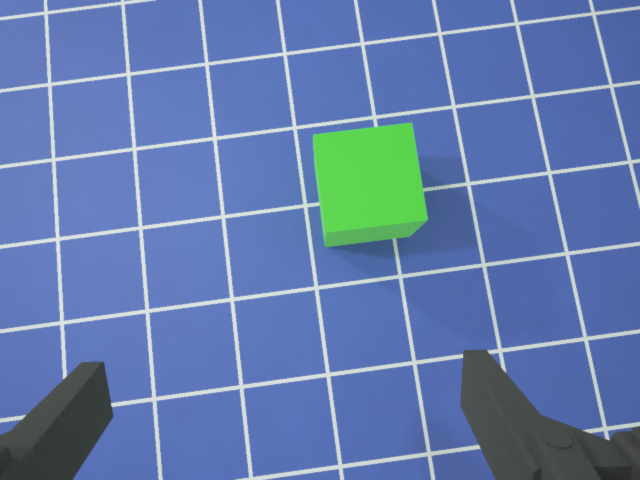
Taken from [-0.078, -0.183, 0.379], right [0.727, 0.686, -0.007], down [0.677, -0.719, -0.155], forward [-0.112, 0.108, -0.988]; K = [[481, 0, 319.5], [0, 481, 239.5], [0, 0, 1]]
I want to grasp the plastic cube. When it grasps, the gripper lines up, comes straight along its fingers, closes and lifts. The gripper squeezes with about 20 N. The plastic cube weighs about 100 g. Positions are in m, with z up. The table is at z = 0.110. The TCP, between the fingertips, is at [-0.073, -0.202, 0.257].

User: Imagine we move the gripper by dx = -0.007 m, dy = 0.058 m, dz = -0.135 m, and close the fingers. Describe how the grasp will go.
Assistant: The fingers miss it, and close on air.

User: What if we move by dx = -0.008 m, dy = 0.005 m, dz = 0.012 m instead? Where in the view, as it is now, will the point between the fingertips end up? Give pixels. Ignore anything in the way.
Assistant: [269, 349]
